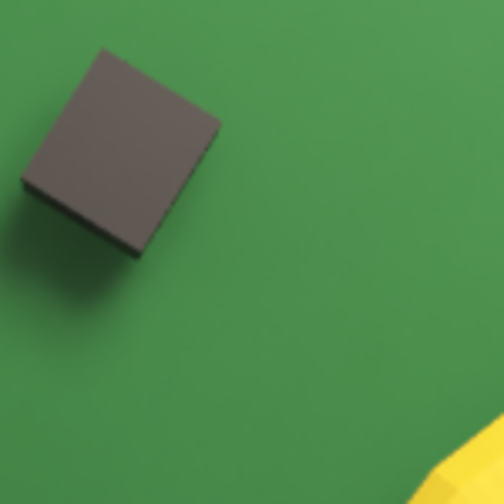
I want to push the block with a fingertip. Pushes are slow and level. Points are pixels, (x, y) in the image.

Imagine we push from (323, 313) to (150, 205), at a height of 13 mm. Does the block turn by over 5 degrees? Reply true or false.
true
